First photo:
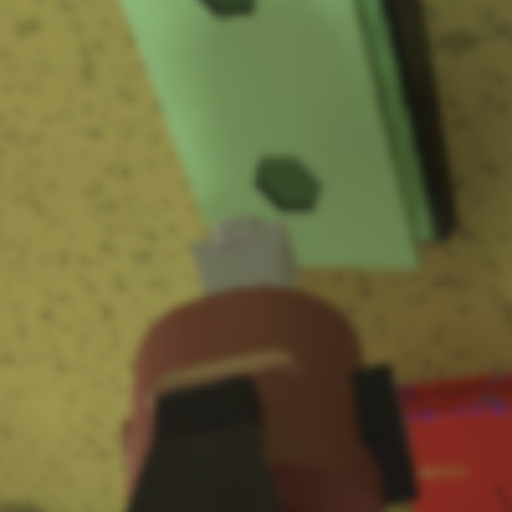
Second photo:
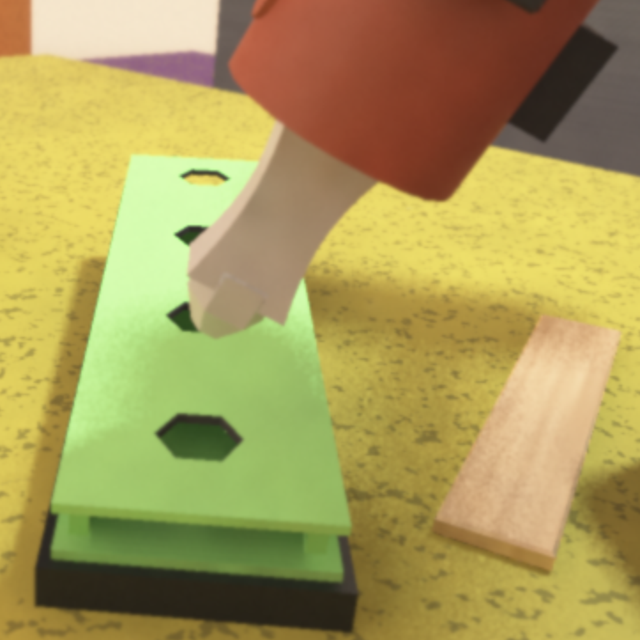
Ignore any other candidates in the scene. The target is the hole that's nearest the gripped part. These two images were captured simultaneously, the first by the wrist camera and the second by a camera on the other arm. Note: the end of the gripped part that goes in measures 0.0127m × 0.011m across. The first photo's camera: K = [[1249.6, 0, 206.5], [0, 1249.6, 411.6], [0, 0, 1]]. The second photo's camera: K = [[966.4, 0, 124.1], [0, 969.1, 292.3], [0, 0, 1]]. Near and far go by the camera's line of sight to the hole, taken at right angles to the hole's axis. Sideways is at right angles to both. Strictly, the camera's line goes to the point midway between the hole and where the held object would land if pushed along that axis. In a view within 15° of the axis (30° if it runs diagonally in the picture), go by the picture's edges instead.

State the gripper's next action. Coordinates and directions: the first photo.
Swing the gripped part's rear end 20° left and 16° away from the camera, pivoting on its tip. Shift the gripped part 2.5 mm right and 3.0 mm away from the camera. Then guide it straight in.
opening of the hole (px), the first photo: (287, 184)
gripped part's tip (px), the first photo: (243, 226)
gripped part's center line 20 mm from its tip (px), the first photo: (246, 302)
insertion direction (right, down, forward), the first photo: [0.42, -0.71, 0.57]
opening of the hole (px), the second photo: (199, 436)
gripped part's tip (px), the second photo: (207, 327)
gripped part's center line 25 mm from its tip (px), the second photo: (297, 191)
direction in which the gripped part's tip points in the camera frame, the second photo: [-0.45, 0.76, 0.46]
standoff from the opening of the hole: 17.0 mm
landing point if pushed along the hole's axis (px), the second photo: (200, 422)
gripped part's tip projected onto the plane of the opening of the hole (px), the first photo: (282, 166)
